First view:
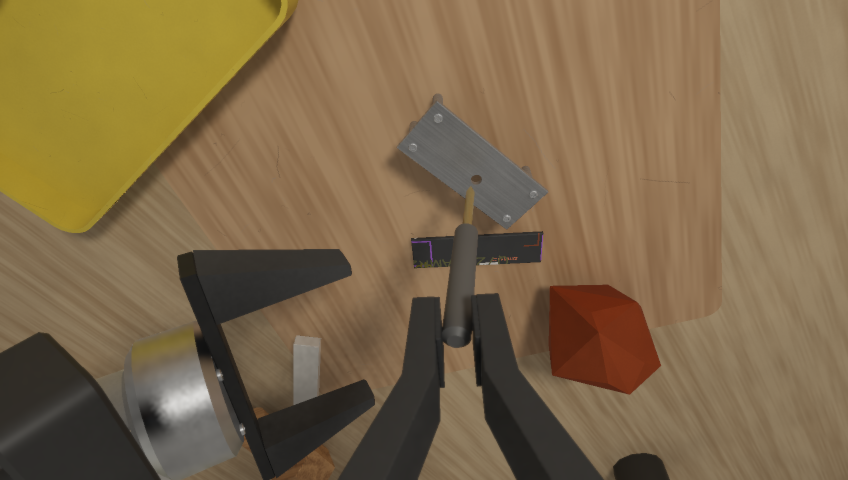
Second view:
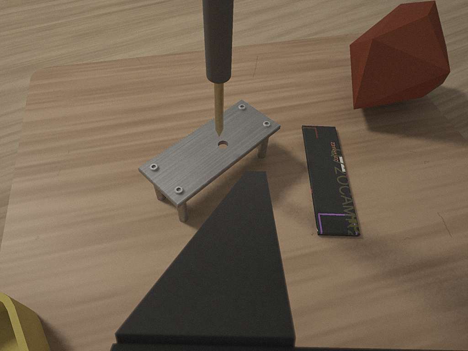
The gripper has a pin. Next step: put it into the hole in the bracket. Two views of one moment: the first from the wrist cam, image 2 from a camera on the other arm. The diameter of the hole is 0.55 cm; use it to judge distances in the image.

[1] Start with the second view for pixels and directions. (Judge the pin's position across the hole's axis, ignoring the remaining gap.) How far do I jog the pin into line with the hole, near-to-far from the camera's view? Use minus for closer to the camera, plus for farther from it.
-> +3 mm
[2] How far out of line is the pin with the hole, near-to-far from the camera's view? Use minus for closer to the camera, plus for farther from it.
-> -3 mm
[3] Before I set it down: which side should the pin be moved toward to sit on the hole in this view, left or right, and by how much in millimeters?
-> Right, 2 millimeters
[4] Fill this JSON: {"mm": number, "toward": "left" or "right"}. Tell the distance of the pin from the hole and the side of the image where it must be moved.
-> {"mm": 2, "toward": "right"}
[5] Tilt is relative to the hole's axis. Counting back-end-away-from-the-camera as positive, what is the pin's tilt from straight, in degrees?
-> -6 degrees
